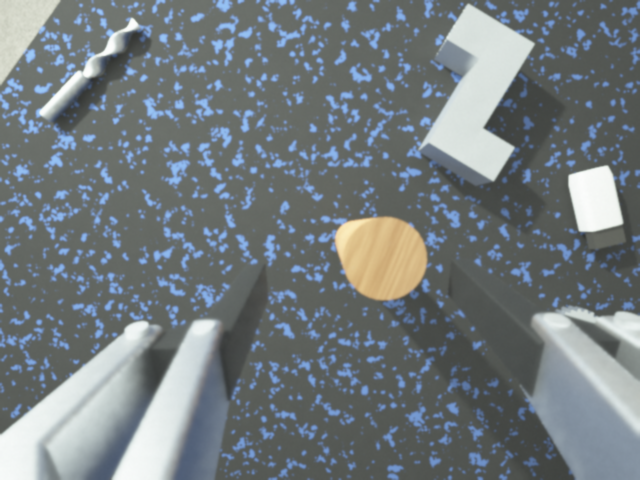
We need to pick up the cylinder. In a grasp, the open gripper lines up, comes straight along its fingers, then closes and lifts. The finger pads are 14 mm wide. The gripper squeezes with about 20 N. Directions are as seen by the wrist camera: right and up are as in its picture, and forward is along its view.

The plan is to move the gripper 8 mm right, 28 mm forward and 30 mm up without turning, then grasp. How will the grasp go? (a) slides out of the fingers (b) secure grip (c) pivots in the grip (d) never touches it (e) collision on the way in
b

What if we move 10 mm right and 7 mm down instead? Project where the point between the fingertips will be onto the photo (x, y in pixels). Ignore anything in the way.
[383, 300]

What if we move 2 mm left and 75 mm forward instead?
[339, 263]

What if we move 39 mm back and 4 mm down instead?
[379, 317]

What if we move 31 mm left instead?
[271, 279]
